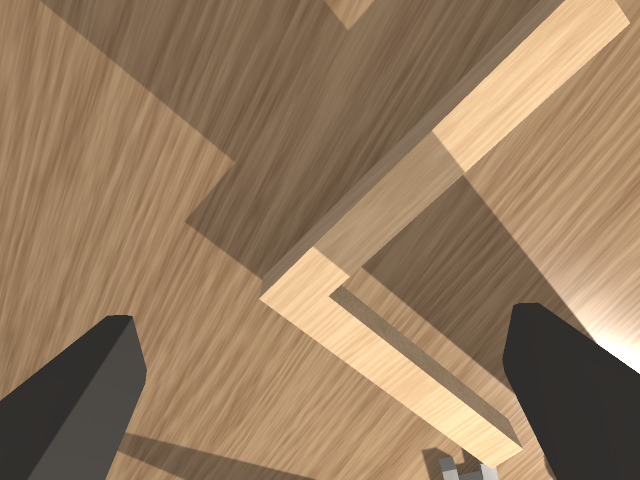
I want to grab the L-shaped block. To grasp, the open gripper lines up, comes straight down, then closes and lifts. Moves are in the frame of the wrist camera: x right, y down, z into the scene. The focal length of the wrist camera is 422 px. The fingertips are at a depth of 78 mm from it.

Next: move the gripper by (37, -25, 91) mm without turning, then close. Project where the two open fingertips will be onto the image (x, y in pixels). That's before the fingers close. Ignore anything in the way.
(328, 225) and (498, 220)

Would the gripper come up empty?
Yes

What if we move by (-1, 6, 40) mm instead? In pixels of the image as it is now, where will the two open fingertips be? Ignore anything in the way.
(195, 332) and (439, 324)

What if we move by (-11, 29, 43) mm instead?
(165, 407) and (401, 400)

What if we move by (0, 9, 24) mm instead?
(182, 358) and (463, 349)

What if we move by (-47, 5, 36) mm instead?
(23, 330) and (274, 323)
